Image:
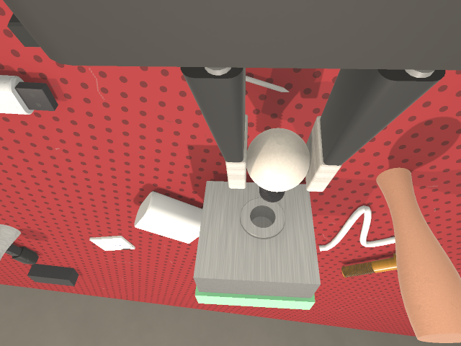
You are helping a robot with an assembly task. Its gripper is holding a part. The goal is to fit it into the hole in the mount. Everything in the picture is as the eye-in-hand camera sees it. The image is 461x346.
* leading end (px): (271, 191)
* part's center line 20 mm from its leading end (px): (275, 169)
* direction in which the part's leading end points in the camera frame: [0.04, 0.51, 0.86]
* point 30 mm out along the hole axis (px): (266, 182)
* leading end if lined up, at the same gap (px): (265, 192)
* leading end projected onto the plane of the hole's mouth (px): (268, 215)

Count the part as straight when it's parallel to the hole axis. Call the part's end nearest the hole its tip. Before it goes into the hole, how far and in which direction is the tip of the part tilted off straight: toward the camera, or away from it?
7° away from the camera

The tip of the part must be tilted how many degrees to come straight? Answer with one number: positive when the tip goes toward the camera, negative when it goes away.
+7°

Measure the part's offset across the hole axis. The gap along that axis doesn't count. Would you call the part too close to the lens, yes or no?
No

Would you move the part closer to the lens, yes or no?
Yes

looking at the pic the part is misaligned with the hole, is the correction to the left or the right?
to the left

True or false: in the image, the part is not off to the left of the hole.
True
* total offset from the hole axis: 3.1 mm
